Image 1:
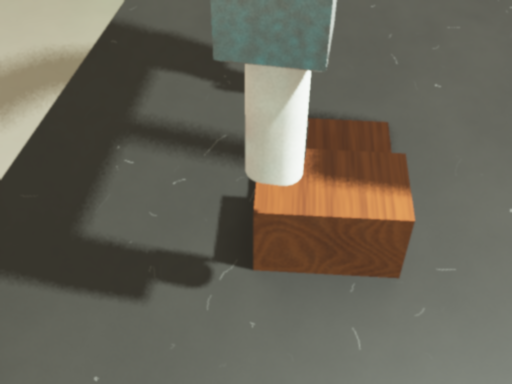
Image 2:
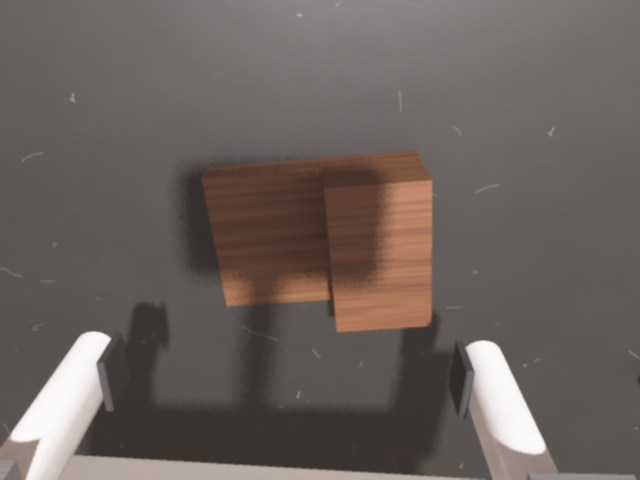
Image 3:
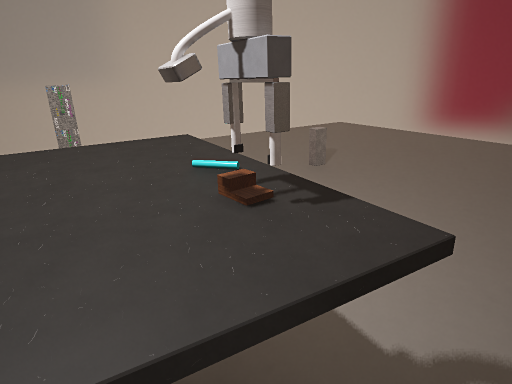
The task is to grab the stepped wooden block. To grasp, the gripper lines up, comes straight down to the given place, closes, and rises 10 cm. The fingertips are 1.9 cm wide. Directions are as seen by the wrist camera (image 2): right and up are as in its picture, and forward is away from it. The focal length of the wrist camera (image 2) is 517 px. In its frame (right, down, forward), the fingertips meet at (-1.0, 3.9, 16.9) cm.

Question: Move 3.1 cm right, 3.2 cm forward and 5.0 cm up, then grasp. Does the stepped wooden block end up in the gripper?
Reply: Yes.

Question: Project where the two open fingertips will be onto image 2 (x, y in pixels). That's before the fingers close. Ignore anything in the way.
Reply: (238, 208) and (511, 214)

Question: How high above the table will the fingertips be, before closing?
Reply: 1.7 cm
